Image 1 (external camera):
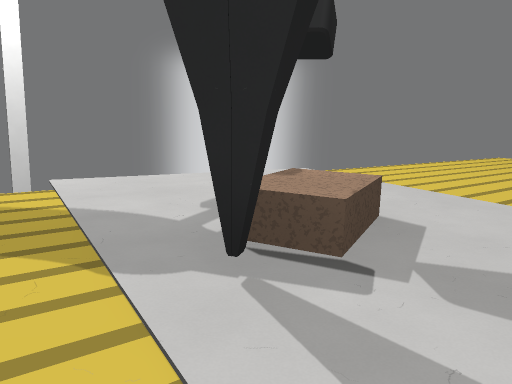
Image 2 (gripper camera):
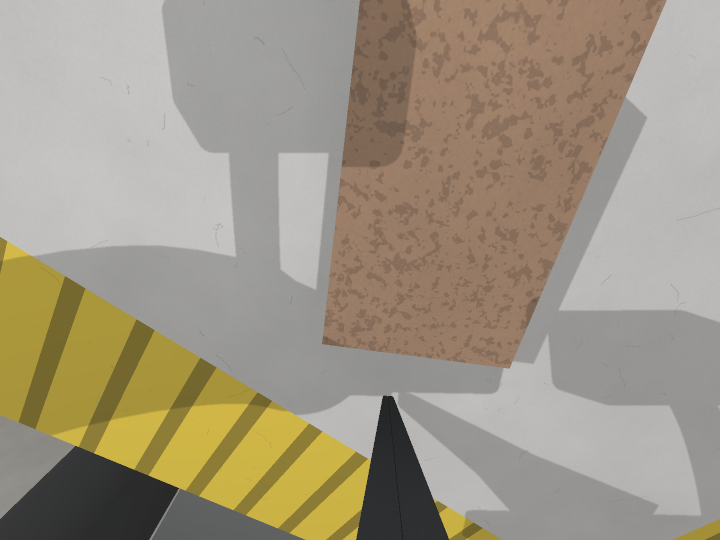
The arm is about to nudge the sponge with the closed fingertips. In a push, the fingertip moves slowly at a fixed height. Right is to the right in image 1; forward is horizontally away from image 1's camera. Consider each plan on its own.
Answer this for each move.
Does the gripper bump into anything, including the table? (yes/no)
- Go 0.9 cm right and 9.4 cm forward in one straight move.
yes
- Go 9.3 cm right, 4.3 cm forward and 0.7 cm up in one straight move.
yes
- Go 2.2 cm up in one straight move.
no
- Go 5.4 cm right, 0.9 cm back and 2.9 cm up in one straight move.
no
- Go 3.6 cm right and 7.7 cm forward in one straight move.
yes
